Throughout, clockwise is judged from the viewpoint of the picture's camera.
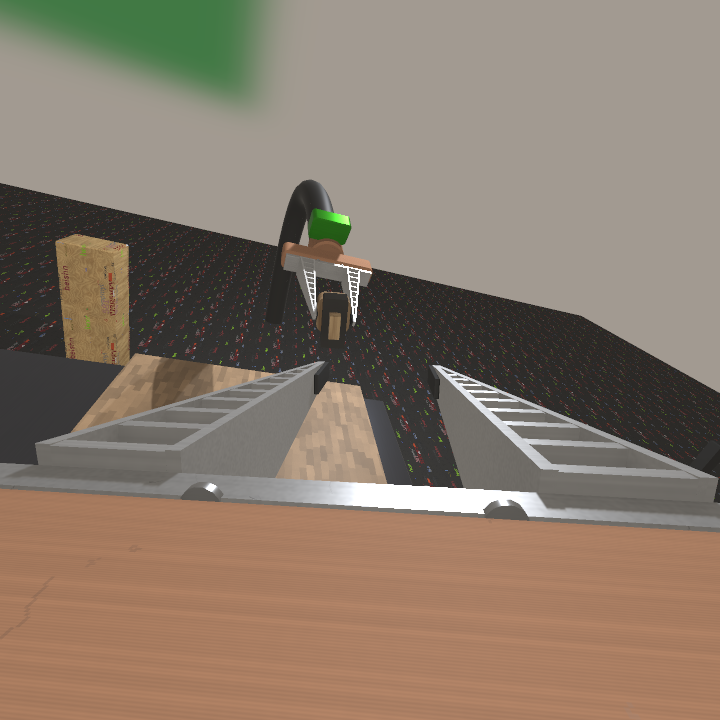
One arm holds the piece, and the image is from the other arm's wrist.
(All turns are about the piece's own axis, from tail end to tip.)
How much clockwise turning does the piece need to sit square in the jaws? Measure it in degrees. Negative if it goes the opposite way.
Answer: 9
